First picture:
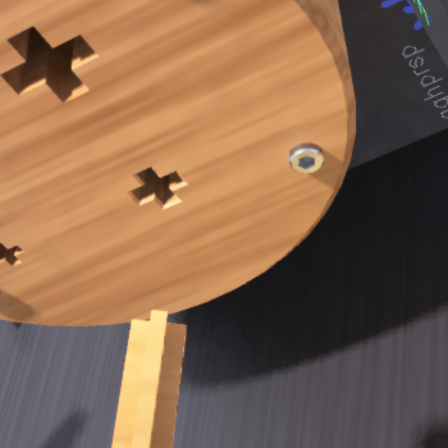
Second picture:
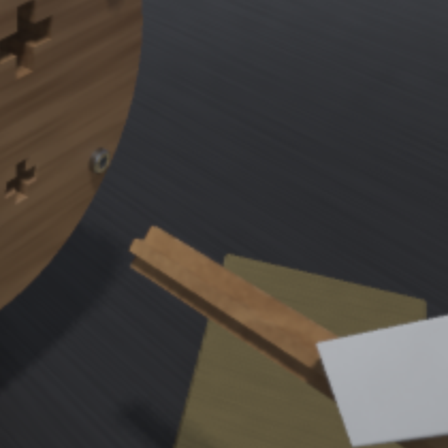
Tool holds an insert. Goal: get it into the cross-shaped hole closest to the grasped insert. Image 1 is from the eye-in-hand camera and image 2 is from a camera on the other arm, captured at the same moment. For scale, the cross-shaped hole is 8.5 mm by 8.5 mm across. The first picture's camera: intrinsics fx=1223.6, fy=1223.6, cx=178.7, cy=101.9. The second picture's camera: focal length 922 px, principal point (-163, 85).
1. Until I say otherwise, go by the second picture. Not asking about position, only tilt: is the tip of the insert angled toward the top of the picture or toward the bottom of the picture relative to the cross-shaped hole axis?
Up

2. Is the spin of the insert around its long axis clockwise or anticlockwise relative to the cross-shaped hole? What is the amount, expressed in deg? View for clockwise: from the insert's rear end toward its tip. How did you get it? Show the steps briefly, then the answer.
Across its tip, its midline runs from (133, 263) to (152, 228)
Matched to the cross-shaped hole, that would run from (141, 262) to (144, 229)
So it's rolled about 33° clockwise
Final answer: 33° clockwise

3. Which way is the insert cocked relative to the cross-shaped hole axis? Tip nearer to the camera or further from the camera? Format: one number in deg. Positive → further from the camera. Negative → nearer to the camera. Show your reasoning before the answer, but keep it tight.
If it were straight, the insert would be seen about 66° from end-on
It's seen about 60° from end-on
Its rear end leans 66 - 60 = 6° nearer to the camera, so its tip points further from the camera
Final answer: 6

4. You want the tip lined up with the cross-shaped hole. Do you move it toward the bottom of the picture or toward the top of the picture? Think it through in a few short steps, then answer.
Tip at (142, 246), cross-shaped hole at (22, 180)
Gap along the axis ≈ 27.1 mm
Pushed straight in, it lands at (21, 184)
Its miss has a component of 3.1 px toward the bottom of the picture
Scale that way ≈ 5.15 px/mm
Offset = 3.1 / 5.15 = 0.6 mm
Final answer: Up
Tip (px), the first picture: (159, 324)
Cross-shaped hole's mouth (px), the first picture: (157, 188)
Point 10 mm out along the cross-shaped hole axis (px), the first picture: (157, 234)
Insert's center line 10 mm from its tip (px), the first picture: (151, 383)
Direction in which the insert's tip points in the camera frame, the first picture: [0.10, -0.70, 0.70]
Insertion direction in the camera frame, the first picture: [-0.01, -0.66, 0.75]
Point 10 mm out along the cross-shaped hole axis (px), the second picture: (63, 202)
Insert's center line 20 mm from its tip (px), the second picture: (242, 309)
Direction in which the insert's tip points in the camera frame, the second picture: [-0.53, -0.36, 0.77]
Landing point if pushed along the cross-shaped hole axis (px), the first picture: (159, 191)

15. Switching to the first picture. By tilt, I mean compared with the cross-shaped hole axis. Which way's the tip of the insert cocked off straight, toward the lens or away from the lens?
Toward
